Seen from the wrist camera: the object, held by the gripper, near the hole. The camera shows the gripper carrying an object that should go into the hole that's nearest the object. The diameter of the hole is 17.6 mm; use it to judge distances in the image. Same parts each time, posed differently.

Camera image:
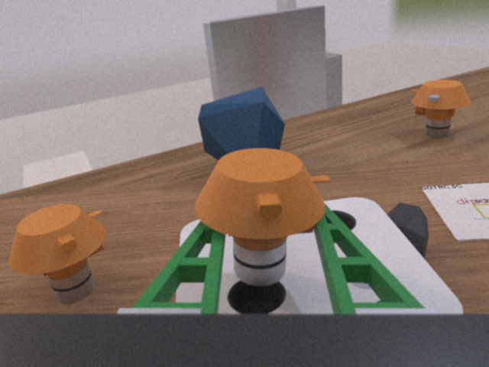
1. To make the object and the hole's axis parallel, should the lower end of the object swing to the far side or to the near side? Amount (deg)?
0°
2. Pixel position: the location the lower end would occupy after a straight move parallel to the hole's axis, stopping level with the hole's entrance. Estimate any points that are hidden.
[261, 283]
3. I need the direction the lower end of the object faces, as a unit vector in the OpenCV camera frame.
[0.02, 0.90, 0.44]

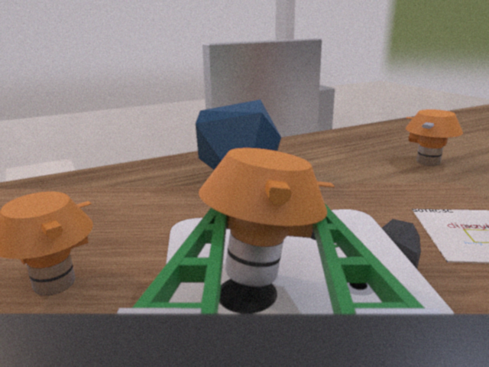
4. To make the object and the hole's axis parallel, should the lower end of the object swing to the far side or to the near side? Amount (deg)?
Far side, 6°
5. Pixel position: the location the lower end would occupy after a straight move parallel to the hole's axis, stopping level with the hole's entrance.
[250, 283]
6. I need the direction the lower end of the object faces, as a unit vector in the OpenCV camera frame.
[-0.14, 0.95, 0.28]
